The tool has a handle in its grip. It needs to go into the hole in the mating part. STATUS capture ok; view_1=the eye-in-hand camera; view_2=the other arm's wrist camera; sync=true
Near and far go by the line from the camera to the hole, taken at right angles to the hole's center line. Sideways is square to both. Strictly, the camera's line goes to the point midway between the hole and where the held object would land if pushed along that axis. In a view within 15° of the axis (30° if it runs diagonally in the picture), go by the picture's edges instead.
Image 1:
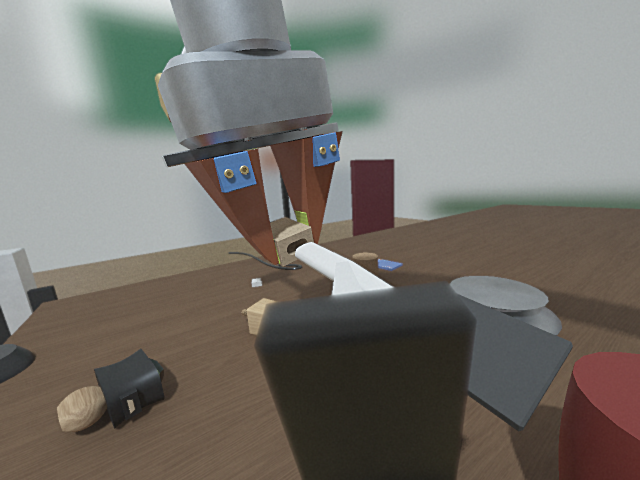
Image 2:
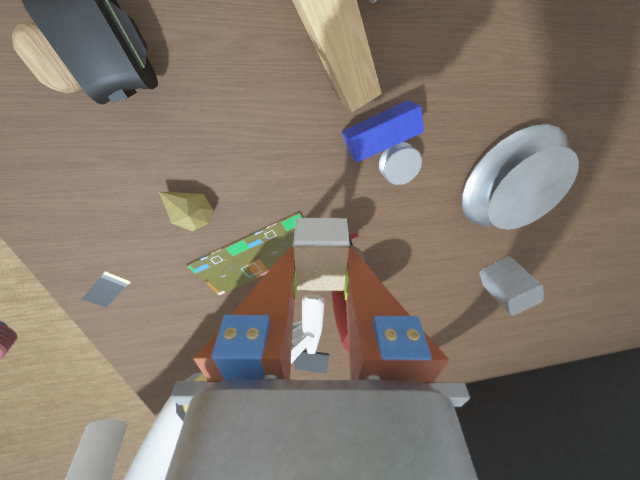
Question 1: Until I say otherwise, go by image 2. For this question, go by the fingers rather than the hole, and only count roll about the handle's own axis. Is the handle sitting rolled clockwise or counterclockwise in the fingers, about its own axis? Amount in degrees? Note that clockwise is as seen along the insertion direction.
Counterclockwise, 7°

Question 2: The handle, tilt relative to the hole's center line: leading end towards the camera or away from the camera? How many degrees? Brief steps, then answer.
Leading end at x=313, y=296
50 mm back along its center line: x=312, y=334
If it were straight, that would be at x=313, y=334
The difference has a component of 0.6 px towards the camera
At about 1.27 px/mm, that's 0.6 / 1.27 = 0.5 mm
Its tail end leans asin(0.5 / 50) = 1° that way, so its leading end points away from the camera
So: Away, 1°

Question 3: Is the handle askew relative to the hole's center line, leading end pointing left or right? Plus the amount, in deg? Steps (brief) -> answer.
Leading end at x=313, y=296
50 mm back along its center line: x=312, y=334
If it were straight, that would be at x=313, y=334
The difference has a component of 1.5 px left
At about 1.33 px/mm, that's 1.5 / 1.33 = 1.1 mm
Its tail end leans asin(1.1 / 50) = 1° that way, so its leading end points right
So: Right, 1°

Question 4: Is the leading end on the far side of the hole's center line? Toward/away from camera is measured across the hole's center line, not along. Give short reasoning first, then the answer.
Image 2: leading end at x=313, y=296, hole at x=320, y=277
Image 1: leading end at x=301, y=248, hole at x=297, y=246
Let g be the gap along the axis, d the offset away from image 2's camera, and s the offset to the right in image 2
s ≈ -4.2 mm
In image 2 it looks 11.9 mm out along the axis: 0.61 g - 0.8 d - 0.02 s = 11.9
In image 1 it looks 3.0 mm out along the axis: 0.58 g + 0.58 d + 0.56 s = 3.0
Solving: g = 13.6 mm, d = -4.4 mm
So: No
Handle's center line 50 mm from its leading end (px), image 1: x=357, y=279
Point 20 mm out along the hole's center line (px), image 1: x=314, y=255
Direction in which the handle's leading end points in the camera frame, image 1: [-0.56, -0.25, 0.79]
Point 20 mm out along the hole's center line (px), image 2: x=319, y=296
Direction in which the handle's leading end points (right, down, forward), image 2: [0.04, -0.72, -0.70]
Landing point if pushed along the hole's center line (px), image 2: x=313, y=283
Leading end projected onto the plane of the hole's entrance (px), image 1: x=290, y=242
